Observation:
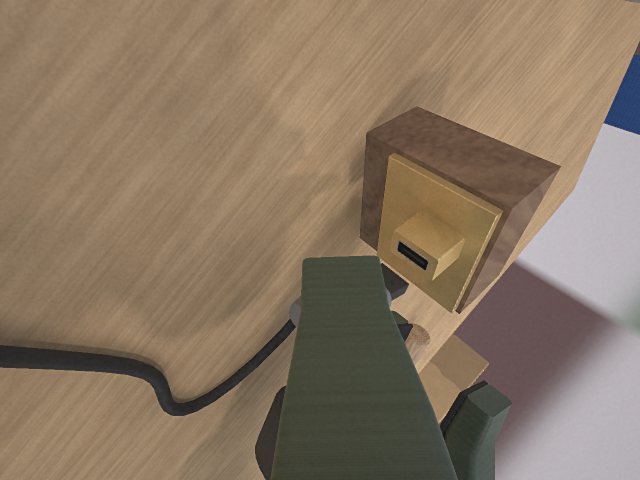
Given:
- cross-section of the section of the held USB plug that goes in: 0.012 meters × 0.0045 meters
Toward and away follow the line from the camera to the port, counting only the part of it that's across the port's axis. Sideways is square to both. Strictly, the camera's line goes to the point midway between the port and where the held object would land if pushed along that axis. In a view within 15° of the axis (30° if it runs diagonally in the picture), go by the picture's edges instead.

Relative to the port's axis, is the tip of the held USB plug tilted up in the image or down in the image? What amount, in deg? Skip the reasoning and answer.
7.5° down
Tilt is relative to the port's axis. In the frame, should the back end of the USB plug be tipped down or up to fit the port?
down
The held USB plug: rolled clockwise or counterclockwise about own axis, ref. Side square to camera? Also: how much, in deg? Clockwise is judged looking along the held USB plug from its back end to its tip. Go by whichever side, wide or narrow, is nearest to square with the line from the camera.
29.3° counterclockwise
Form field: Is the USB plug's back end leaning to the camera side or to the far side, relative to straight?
The back end leans 18.7° to the camera side.
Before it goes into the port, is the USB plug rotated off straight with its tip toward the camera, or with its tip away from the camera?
It's rotated with its tip away from the camera.
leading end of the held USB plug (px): (393, 277)
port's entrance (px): (412, 255)
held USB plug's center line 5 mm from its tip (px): (384, 282)
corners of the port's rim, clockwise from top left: (399, 240), (428, 261), (425, 270), (397, 250)
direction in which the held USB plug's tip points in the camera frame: [0.74, -0.24, 0.63]
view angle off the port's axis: 55.0°
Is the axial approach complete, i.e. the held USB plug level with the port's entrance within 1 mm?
no
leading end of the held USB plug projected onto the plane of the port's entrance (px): (414, 260)
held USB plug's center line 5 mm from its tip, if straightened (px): (383, 285)
